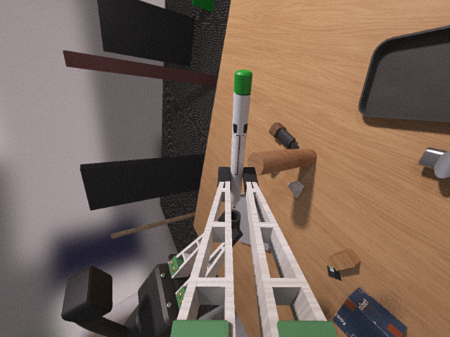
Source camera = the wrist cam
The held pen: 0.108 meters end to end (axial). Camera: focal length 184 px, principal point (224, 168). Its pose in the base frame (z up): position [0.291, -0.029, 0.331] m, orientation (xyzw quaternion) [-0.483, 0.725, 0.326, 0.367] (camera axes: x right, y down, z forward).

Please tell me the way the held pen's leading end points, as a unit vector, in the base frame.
[-0.59, 0.78, -0.22]
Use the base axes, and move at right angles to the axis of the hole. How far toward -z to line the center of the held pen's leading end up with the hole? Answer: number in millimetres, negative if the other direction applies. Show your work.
Move to the right ≈ -0.3 mm, along [-0.34, -0.49, -0.80]
Move away from the viewer ≈ 14.8 mm, along [0.72, 0.41, -0.56]
z: -0.3 × -0.8 + 14.8 × -0.56 = -8.0 mm
Answer: 8.0
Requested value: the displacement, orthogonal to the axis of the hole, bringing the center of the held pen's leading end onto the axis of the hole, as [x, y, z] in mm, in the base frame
[10.8, 6.3, -8.0]
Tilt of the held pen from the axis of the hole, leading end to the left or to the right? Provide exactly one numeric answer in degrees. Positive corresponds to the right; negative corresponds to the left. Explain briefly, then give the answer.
Leading end at (234, 207)
50 mm back along its center line: (237, 162)
If it were straight, that would be at (237, 161)
The difference has a component of 0.1 px to the right
At about 1.41 px/mm, that's 0.1 / 1.41 = 0.1 mm
Its rear end leans asin(0.1 / 50) = 0° that way
Answer: 0
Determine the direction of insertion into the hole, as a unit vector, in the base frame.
[-0.61, 0.77, -0.21]
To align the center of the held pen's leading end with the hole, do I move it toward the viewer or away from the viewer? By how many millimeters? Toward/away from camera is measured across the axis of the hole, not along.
14.8 mm away
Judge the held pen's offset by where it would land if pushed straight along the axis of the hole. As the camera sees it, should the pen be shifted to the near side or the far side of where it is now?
the far side
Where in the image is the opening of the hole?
(233, 215)
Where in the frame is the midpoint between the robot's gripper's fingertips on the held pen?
(236, 170)
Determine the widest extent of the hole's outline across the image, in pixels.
10
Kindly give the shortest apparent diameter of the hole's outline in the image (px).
8
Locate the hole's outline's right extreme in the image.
(238, 215)
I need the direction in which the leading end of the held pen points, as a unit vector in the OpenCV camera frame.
[-0.01, 0.78, 0.63]
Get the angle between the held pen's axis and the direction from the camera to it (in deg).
39
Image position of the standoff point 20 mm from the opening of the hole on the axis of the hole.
(234, 202)
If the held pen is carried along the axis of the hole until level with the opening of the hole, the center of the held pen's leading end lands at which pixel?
(232, 227)
